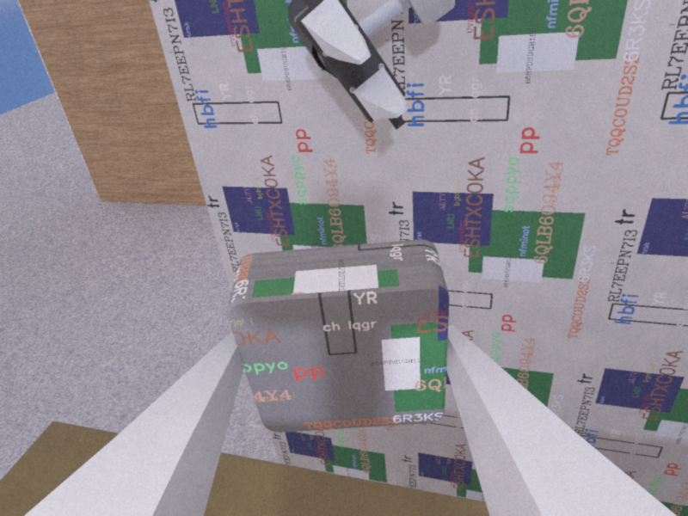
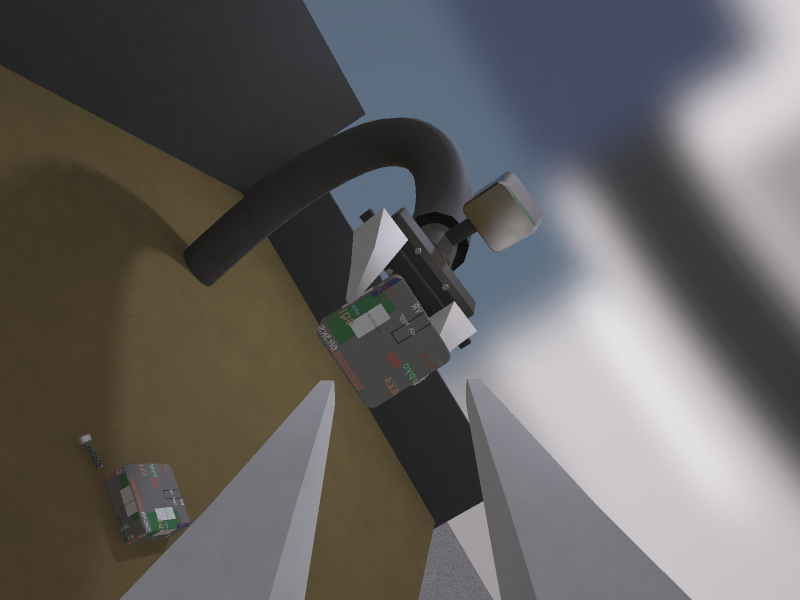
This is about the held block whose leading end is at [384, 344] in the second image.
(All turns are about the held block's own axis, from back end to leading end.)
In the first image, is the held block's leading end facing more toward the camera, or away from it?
away
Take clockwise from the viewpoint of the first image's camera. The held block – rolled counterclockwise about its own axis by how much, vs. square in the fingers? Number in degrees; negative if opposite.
5
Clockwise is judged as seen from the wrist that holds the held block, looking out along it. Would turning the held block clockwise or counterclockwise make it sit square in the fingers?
clockwise
